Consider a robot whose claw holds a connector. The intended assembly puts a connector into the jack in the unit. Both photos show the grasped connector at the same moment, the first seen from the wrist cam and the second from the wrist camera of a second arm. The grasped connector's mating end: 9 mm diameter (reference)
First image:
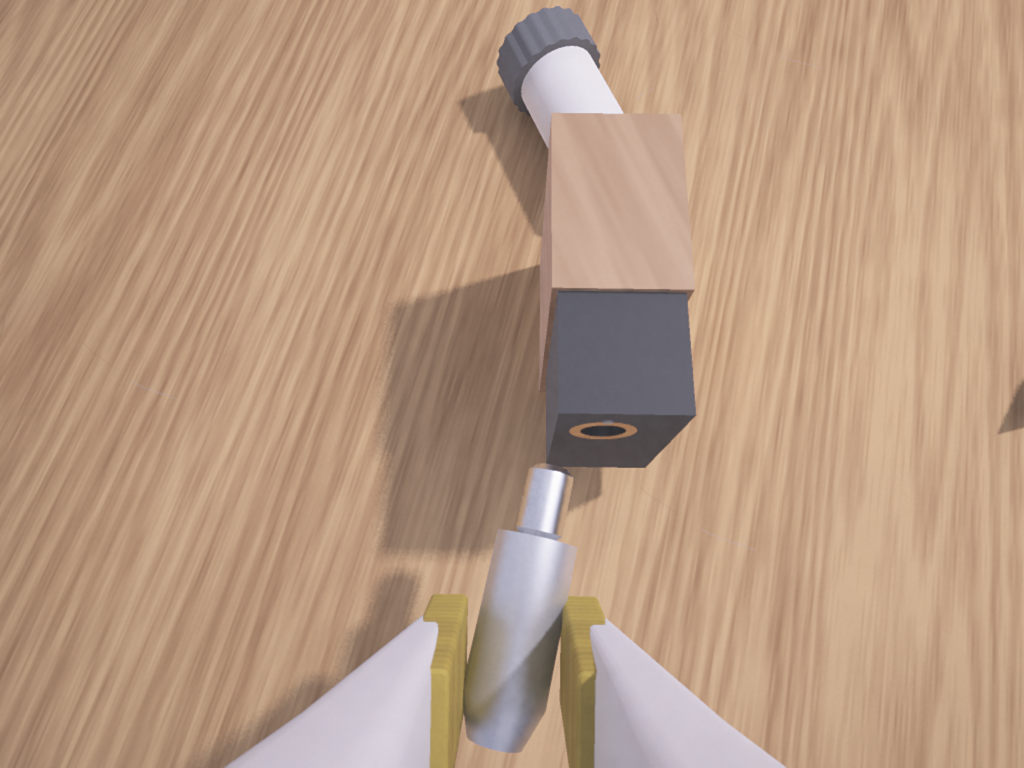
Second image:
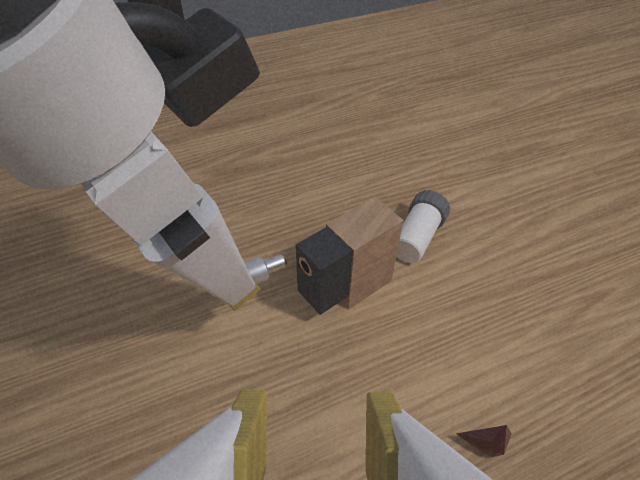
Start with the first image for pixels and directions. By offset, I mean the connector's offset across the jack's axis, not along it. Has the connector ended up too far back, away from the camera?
No
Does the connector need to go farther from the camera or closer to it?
Farther from the camera, by 3.6 mm.
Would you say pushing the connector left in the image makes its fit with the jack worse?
Yes
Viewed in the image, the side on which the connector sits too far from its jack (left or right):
Left
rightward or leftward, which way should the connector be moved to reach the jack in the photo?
rightward
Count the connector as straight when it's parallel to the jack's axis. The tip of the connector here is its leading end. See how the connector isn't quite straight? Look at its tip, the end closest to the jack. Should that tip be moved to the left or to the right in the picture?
Left
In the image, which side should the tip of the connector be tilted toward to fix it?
Left
